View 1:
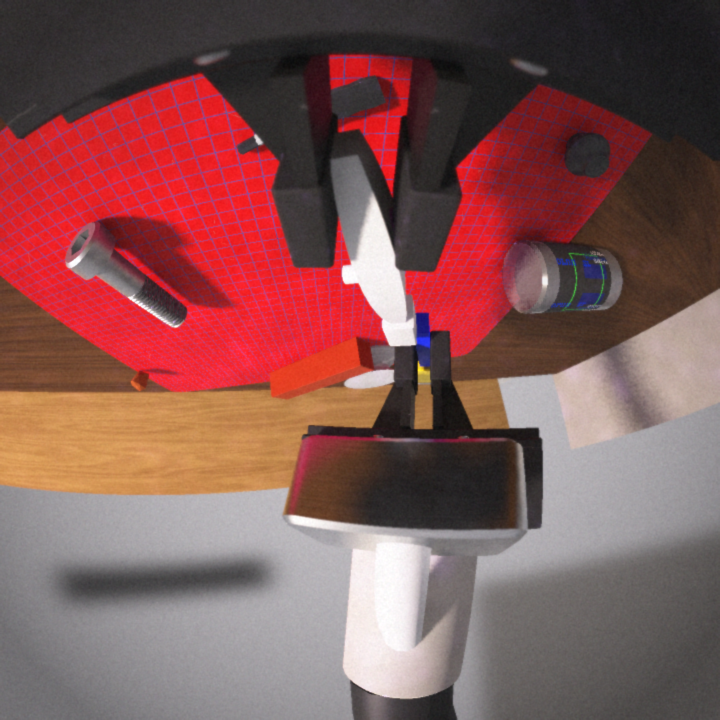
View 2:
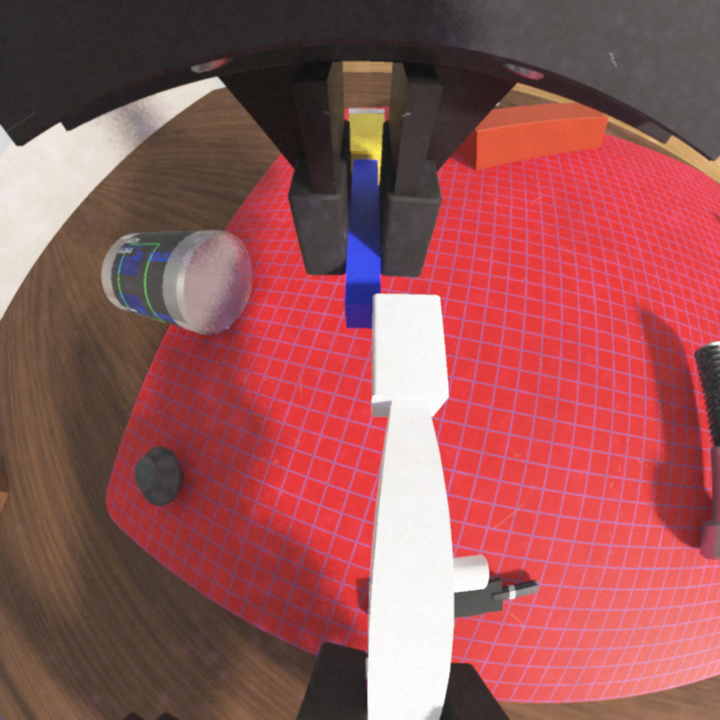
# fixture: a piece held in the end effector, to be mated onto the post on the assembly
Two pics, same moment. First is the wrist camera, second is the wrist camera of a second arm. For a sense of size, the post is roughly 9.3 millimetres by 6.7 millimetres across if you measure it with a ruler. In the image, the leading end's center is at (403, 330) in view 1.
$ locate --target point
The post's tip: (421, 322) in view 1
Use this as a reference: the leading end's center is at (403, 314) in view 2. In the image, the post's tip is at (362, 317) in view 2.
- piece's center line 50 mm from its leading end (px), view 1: (382, 260)
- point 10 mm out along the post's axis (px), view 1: (419, 312)
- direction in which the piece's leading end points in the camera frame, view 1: [0.23, 0.30, 0.93]
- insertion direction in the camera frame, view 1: [0.23, 0.30, 0.93]
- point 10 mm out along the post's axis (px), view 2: (361, 364)
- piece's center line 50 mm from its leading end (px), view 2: (404, 607)
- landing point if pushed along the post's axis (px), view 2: (402, 307)
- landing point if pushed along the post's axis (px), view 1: (403, 331)
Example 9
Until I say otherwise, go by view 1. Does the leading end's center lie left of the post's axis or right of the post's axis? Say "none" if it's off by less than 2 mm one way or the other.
left
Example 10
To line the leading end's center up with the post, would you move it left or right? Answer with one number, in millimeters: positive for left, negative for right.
-8.0
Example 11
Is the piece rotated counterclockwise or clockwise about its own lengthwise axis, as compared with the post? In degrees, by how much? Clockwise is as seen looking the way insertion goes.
counterclockwise, 1.1 degrees
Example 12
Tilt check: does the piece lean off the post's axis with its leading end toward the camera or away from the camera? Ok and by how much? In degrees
0.0 degrees
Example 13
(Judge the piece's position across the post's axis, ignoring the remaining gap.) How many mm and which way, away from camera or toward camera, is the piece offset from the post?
2.4 mm toward the camera.
